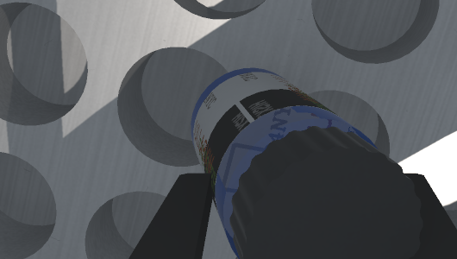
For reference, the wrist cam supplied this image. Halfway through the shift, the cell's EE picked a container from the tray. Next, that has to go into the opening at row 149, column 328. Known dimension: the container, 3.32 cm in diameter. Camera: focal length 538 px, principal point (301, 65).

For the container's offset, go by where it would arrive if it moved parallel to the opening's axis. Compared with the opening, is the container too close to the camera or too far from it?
Too close

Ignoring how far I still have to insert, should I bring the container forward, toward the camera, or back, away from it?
I should bring it back.

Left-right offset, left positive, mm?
24.5 mm

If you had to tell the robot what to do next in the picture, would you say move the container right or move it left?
I'd say move it right.

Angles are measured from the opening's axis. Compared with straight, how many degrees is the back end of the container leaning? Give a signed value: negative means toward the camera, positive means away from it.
-2.1°

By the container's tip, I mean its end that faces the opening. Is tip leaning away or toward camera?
away

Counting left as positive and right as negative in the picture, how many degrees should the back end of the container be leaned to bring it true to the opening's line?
17.3°
